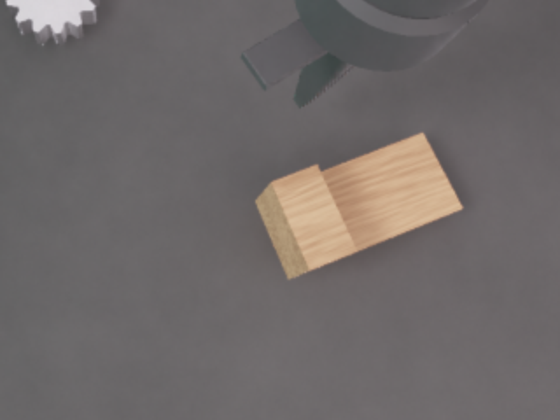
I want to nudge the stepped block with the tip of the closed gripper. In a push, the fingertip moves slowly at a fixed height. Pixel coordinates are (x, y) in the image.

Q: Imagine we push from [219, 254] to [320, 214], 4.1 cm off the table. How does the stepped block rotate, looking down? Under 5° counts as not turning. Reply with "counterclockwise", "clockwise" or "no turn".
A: no turn

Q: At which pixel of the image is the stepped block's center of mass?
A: [340, 210]

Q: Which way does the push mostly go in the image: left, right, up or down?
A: right
